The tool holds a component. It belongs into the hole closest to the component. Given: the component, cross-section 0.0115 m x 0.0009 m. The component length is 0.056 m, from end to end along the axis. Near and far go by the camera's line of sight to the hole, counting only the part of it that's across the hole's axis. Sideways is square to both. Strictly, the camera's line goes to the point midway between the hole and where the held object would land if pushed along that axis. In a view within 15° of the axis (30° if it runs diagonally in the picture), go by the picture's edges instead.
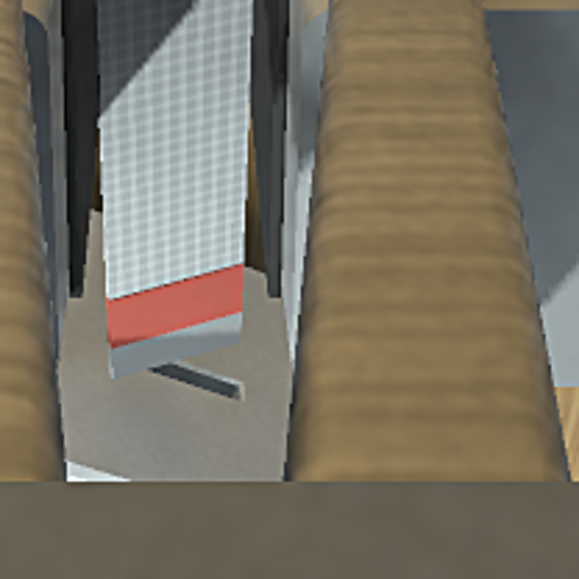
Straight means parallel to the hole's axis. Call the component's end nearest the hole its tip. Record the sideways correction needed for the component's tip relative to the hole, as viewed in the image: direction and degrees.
Left, 23.3°

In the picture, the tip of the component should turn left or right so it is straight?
left

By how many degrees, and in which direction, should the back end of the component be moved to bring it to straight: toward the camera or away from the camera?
20.1°, away from the camera

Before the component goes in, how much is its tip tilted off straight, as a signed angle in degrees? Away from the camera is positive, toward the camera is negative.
+20.1°

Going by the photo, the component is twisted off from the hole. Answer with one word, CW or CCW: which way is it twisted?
CCW

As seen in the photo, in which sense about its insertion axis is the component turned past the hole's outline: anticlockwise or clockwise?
anticlockwise

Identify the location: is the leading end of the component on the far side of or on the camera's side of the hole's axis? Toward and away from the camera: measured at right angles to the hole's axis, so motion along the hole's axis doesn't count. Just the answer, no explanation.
Camera's side

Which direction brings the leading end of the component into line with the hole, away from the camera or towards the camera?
Away

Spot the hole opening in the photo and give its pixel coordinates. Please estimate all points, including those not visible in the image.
(182, 371)

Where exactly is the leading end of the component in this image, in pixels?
(175, 356)

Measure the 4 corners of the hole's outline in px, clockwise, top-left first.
(120, 343), (241, 384), (242, 399), (121, 359)

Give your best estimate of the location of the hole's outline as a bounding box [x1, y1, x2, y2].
[120, 343, 242, 399]

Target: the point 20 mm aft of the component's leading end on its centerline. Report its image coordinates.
(175, 192)

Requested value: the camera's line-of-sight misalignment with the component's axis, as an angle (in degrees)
37.9

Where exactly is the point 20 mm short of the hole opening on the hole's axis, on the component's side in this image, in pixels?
(305, 225)

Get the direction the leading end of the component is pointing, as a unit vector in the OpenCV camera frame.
[0.00, 0.76, 0.64]

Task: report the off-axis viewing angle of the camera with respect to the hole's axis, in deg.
50.4

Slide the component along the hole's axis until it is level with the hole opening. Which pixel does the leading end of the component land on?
(151, 385)

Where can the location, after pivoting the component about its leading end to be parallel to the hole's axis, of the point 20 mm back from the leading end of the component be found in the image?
(303, 203)

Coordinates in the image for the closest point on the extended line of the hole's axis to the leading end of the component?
(206, 343)
